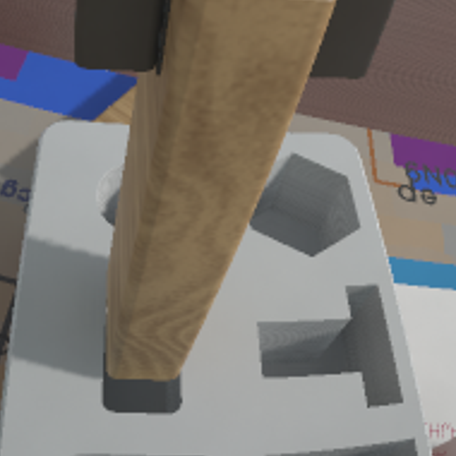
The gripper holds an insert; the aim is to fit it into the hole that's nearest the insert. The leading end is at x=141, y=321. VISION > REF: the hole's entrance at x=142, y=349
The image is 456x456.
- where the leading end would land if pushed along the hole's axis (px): x=140, y=324

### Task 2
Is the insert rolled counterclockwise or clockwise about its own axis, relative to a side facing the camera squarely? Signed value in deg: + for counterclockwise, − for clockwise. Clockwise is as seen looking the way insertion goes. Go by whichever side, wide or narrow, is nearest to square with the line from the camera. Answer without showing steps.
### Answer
15

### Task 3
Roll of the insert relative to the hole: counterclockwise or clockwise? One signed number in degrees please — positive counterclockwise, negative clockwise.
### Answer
2

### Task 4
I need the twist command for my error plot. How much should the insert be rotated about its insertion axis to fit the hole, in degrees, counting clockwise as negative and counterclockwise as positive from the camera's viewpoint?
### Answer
-2°
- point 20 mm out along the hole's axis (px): x=148, y=322
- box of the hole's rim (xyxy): [101, 288, 182, 413]

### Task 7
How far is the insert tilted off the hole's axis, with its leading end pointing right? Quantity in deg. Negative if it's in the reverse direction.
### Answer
-2

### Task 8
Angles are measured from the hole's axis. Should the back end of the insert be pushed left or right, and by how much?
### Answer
Left, 2°
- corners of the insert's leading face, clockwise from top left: x=110, y=269, x=168, y=271, x=174, y=377, x=111, y=376

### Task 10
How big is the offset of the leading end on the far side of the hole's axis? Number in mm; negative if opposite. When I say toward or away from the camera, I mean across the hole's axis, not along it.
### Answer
8

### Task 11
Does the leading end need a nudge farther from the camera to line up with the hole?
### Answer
no
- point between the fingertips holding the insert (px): x=219, y=37

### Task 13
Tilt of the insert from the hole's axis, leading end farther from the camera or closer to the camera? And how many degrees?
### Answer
closer, 2 deg
